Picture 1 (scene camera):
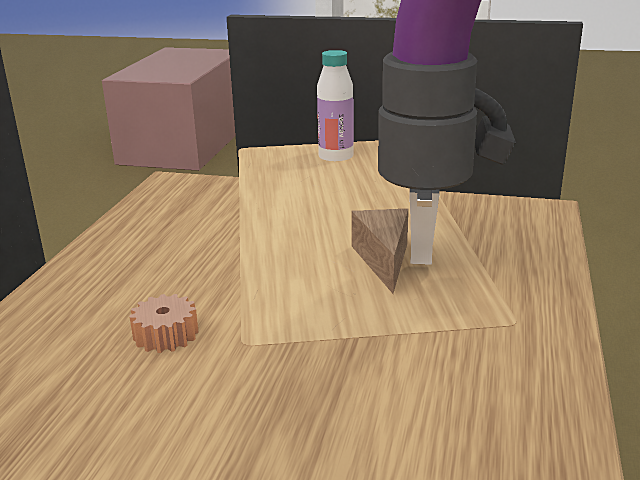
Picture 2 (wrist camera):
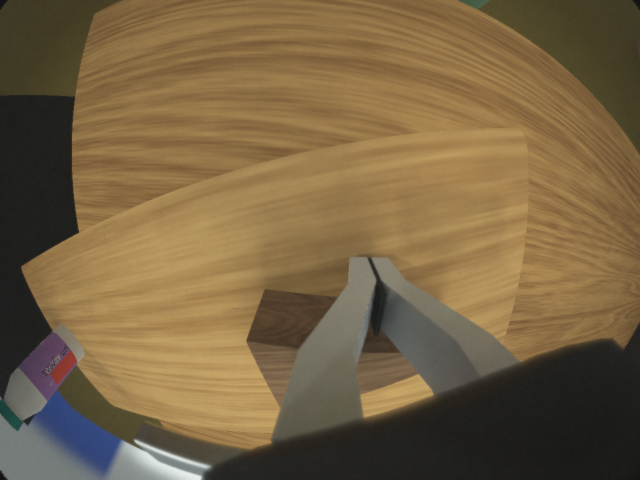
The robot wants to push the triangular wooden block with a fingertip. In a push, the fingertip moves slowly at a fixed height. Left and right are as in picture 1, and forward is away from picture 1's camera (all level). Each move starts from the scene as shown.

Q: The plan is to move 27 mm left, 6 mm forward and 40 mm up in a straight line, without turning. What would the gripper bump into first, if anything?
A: The triangular wooden block

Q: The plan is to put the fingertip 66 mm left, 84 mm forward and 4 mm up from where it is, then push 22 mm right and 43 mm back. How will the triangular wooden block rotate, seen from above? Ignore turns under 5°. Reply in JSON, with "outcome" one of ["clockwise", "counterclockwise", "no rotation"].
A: {"outcome": "no rotation"}

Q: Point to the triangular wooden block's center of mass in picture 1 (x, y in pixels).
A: (384, 242)
